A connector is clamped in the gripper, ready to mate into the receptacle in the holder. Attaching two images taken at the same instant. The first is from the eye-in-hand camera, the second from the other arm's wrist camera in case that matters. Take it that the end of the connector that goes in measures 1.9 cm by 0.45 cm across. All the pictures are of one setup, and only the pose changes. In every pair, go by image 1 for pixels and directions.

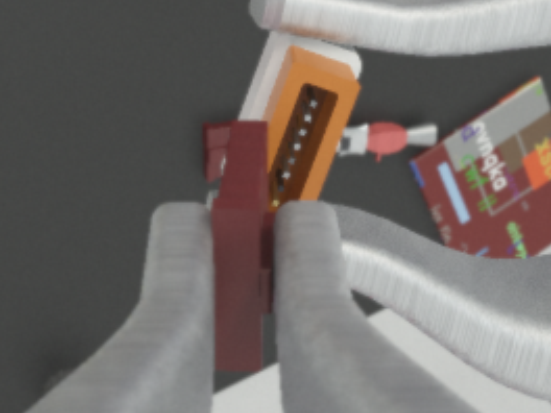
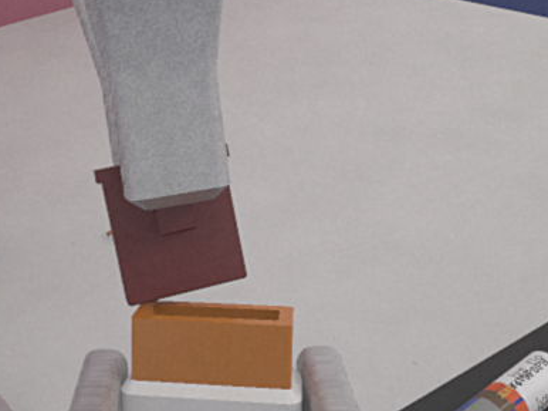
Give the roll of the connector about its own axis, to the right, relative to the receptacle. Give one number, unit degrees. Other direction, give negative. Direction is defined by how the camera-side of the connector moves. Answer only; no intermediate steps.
-20
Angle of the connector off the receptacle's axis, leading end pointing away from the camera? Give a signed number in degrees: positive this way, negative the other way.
-10
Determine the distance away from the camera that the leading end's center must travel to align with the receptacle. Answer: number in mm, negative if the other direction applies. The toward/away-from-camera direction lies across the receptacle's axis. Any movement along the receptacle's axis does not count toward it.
-2.4
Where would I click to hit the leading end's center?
(250, 187)
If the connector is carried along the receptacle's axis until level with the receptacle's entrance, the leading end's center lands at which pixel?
(250, 181)
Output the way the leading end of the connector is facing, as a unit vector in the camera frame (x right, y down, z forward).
[0.07, -0.33, 0.94]

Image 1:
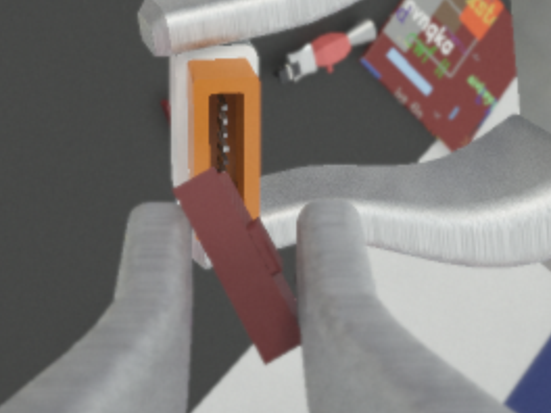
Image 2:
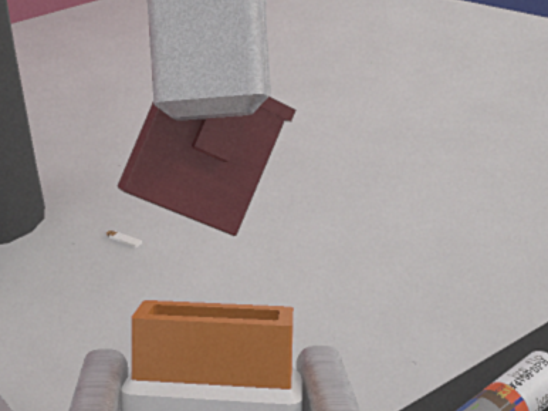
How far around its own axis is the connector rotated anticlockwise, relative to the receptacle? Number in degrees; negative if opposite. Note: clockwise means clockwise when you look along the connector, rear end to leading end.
+28
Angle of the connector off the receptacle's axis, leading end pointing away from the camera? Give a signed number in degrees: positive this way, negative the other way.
+24
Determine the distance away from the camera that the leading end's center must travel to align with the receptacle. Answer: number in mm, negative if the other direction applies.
-5.5
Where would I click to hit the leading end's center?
(246, 246)
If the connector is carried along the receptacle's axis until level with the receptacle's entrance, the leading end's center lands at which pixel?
(231, 197)
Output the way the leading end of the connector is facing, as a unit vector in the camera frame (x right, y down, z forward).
[0.04, 0.17, 0.98]
